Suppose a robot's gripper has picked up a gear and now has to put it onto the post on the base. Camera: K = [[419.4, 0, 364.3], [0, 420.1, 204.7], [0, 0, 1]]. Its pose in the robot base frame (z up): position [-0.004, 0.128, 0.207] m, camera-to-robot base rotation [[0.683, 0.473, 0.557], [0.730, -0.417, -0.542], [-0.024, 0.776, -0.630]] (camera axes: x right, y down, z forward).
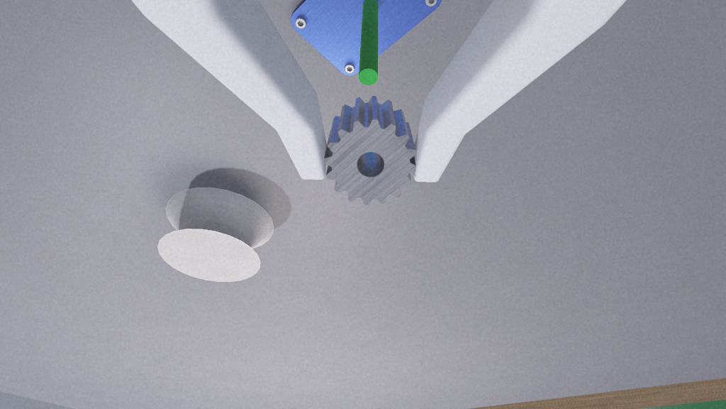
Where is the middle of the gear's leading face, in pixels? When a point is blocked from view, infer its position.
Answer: [370, 135]

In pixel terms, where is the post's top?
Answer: [368, 77]

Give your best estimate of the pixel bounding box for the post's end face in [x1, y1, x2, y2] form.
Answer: [358, 68, 377, 85]

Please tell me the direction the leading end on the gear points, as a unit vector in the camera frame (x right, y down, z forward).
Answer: [0.01, -0.50, 0.86]

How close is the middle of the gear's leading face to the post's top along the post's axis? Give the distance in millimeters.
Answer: 35.6 mm

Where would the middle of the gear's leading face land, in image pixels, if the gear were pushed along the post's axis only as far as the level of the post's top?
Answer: [371, 75]

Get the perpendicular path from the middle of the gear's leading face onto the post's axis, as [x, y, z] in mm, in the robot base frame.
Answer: [-0.3, -1.5, 0.0]

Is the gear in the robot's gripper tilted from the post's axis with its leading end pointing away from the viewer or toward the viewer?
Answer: away

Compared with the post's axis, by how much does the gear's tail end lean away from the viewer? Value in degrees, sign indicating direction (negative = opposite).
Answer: -21

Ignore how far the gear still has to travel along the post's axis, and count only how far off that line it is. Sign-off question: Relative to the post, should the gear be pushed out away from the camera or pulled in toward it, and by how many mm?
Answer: Out away from the camera, 0.9 mm

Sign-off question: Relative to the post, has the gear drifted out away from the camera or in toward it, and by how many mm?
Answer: In toward the camera, 0.9 mm

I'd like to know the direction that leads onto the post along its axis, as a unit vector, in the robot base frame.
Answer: [0.00, 0.00, -1.00]

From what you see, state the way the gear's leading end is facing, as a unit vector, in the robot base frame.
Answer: [0.25, -0.25, -0.94]
